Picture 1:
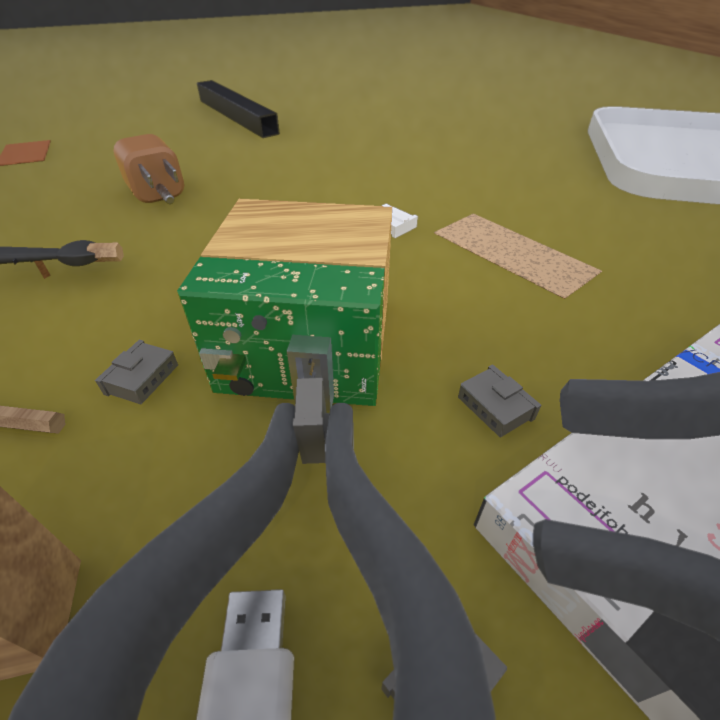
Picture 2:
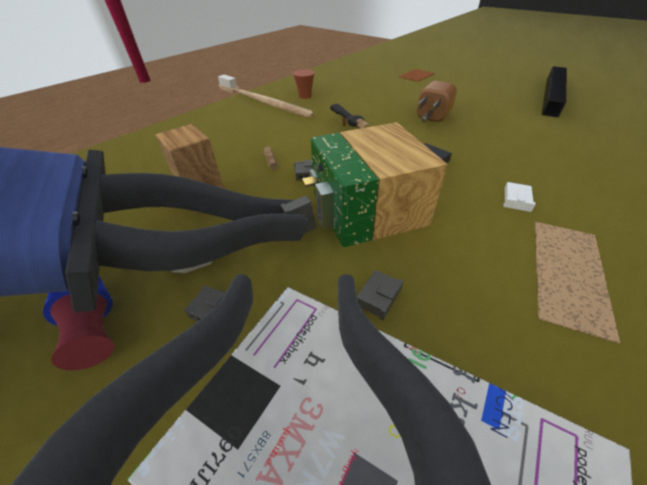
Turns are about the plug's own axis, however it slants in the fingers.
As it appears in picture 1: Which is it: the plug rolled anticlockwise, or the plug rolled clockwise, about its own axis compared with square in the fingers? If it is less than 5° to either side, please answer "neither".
neither

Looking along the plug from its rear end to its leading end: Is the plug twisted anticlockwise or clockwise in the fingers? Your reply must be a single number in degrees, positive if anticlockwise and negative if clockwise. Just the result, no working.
0

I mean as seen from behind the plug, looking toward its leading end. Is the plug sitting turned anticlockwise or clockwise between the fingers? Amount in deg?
0°
